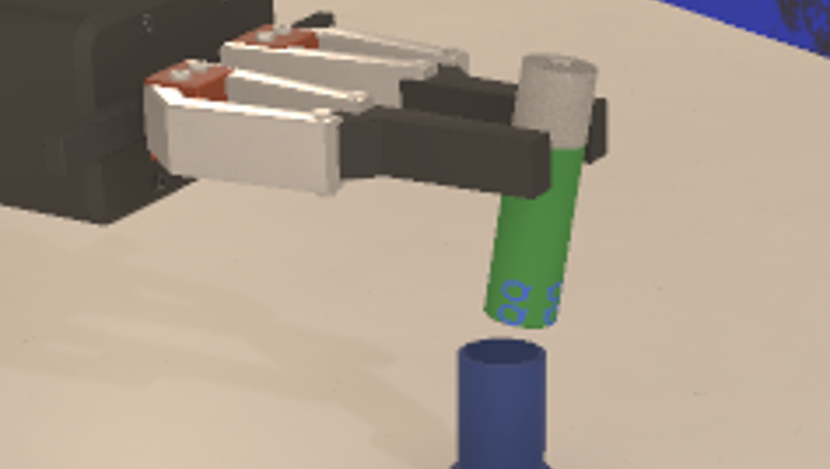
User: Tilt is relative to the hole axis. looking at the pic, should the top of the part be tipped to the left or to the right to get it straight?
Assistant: left
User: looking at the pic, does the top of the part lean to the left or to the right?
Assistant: right
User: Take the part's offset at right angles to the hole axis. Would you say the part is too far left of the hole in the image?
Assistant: No
